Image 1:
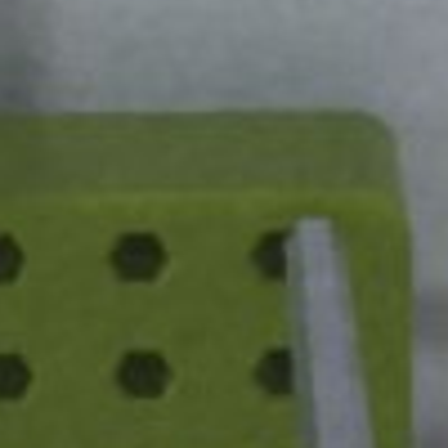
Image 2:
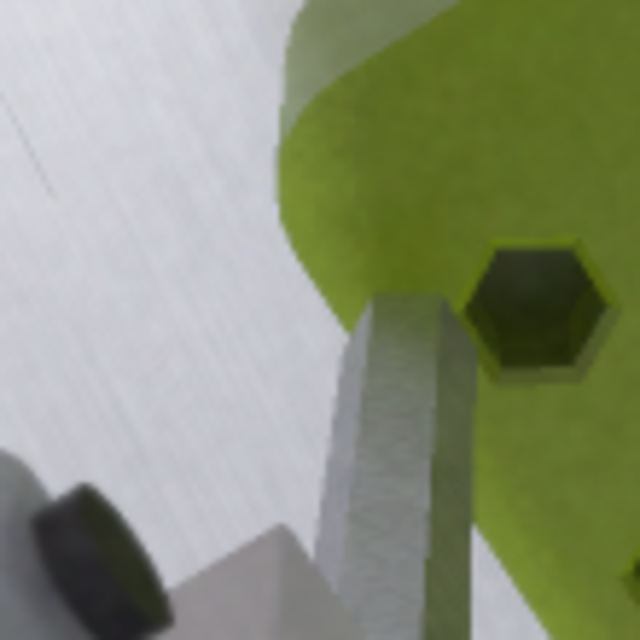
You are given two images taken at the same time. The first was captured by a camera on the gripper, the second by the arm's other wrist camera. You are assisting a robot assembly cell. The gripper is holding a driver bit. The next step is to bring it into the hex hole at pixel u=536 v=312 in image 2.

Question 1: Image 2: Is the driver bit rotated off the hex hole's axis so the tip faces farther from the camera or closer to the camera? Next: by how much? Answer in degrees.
1° farther

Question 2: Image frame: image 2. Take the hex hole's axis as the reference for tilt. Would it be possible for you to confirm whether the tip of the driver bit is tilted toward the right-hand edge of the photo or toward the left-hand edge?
It is tilted toward the right-hand edge.

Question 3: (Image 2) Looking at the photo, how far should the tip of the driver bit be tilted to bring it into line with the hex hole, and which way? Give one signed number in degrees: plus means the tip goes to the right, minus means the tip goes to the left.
-2°

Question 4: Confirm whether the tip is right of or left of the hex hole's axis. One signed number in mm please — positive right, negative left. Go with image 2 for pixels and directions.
-7.3

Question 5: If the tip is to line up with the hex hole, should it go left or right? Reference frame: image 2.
right

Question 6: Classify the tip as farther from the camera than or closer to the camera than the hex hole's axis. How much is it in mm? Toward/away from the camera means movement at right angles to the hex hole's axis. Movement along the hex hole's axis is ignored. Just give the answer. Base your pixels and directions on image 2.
1.1 mm closer

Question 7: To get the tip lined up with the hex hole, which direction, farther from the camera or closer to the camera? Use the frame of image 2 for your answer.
farther

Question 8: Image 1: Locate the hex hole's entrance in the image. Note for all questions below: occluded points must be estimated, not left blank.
(282, 258)

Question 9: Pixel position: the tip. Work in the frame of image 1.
(313, 242)

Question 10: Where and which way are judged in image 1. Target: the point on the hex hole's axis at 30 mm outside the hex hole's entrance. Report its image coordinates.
(280, 376)

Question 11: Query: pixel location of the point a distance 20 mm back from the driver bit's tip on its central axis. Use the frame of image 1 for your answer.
(321, 314)

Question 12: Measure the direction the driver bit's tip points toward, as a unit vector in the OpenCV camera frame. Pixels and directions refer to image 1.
[-0.05, -0.26, 0.96]

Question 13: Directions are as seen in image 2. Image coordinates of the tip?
(409, 348)

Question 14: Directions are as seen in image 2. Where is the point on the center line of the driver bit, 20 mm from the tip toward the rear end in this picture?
(399, 467)

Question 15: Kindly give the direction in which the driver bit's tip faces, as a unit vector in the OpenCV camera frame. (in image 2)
[-0.03, -0.43, 0.90]

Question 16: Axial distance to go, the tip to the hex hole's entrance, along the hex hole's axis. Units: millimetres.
7.5 mm

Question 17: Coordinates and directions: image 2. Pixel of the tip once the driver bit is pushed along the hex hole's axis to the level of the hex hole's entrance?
(407, 307)

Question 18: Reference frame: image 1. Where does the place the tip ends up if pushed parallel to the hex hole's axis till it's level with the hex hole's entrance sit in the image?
(313, 216)
